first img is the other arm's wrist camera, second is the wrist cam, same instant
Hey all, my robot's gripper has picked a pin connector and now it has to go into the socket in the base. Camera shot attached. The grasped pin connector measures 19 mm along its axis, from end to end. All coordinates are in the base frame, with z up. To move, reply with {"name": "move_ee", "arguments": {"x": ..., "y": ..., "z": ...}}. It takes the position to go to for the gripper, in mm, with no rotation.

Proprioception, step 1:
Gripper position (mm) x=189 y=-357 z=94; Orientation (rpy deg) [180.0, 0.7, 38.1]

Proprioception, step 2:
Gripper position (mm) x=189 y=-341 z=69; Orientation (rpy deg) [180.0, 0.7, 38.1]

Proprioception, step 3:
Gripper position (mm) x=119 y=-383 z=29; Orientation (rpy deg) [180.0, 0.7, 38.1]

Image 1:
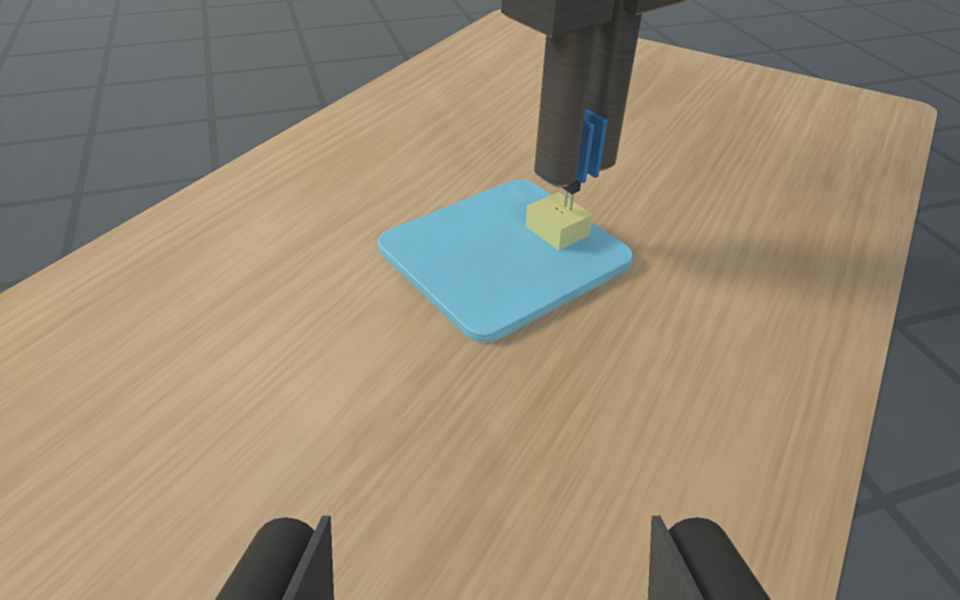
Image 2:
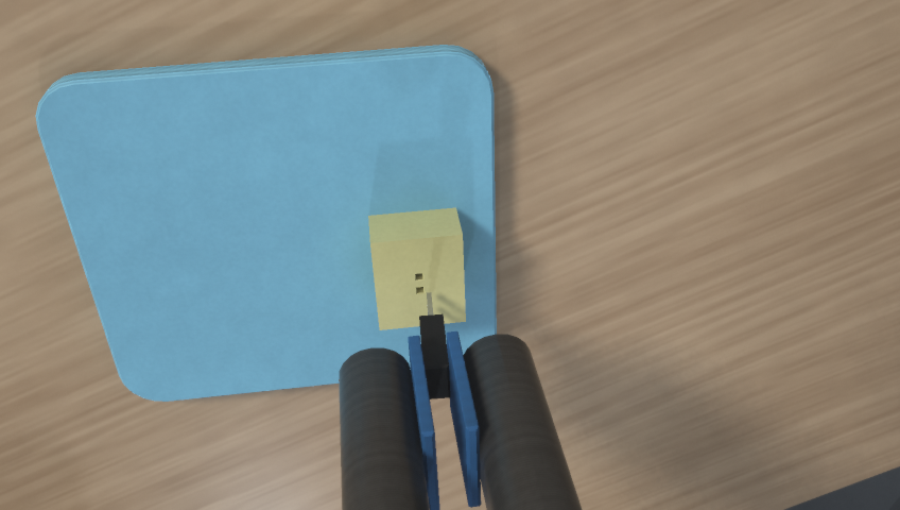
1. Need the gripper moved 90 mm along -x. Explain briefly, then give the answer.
Now at x=119 y=-383 z=29
Move by x=-90 y=0 z=0
x: 119 - 90 = 29
y: -383 + 0 = -383
z: 29 + 0 = 29
Answer: {"name": "move_ee", "arguments": {"x": 29, "y": -383, "z": 29}}

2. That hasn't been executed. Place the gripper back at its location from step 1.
{"name": "move_ee", "arguments": {"x": 189, "y": -357, "z": 94}}
